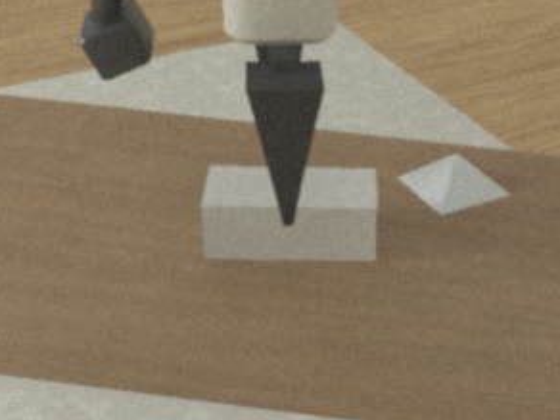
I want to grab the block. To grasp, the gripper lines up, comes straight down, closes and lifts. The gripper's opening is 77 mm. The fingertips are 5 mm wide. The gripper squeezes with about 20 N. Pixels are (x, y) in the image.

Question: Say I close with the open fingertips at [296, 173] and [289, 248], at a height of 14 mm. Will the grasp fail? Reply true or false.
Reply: false
